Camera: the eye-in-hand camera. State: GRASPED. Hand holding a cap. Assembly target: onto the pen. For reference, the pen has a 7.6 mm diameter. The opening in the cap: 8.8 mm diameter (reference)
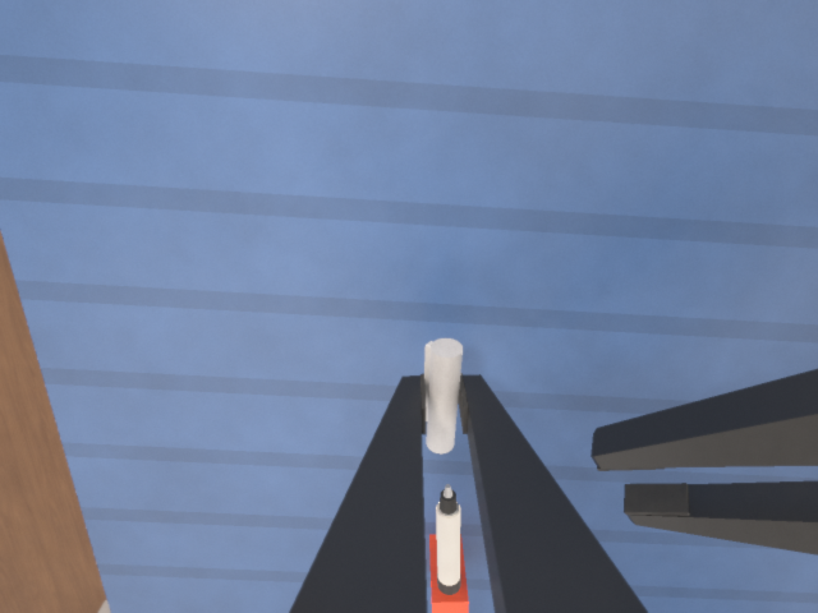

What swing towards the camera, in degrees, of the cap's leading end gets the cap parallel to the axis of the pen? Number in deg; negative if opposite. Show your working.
Leading end at [440, 443]
30 mm back along its center line: [444, 387]
If it were straight, that would be at [439, 379]
The difference has a component of 6.4 px closer to the camera
At about 1.51 px/mm, that's 6.4 / 1.51 = 4.2 mm
Its rear end leans asin(4.2 / 30) = 8° that way, so its leading end points farther from the camera
Answer: 8
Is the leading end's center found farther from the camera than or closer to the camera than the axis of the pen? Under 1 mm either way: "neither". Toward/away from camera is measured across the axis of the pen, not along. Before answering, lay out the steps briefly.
Leading end at [440, 443], pen at [448, 486]
Gap along the axis ≈ 25.0 mm
Pushed straight on, it lands at [441, 490]
Its miss has a component of 4.3 px closer to the camera
Scale that way ≈ 1.78 px/mm
Offset = 4.3 / 1.78 = 2.4 mm
Answer: closer
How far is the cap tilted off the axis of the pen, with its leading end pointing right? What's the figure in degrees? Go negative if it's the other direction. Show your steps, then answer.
Leading end at [440, 443]
30 mm back along its center line: [444, 387]
If it were straight, that would be at [439, 379]
The difference has a component of 5.0 px right
At about 2.7 px/mm, that's 5.0 / 2.7 = 1.9 mm
Its rear end leans asin(1.9 / 30) = 4° that way, so its leading end points left
Answer: -4
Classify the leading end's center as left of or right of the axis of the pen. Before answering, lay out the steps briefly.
Leading end at [440, 443], pen at [448, 486]
Gap along the axis ≈ 25.0 mm
Pushed straight on, it lands at [441, 490]
Its miss has a component of 7.1 px left
Scale that way ≈ 2.37 px/mm
Offset = 7.1 / 2.37 = 3.0 mm
Answer: left
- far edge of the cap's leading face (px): [440, 432]
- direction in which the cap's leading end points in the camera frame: [-0.02, 0.84, 0.54]
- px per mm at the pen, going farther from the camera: 1.8
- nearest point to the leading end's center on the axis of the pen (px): [447, 439]
